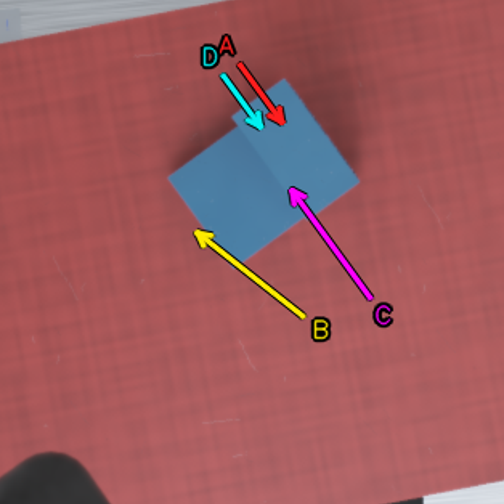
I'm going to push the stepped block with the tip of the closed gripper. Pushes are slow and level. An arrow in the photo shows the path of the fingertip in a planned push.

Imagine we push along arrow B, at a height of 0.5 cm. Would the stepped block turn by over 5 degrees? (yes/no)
yes
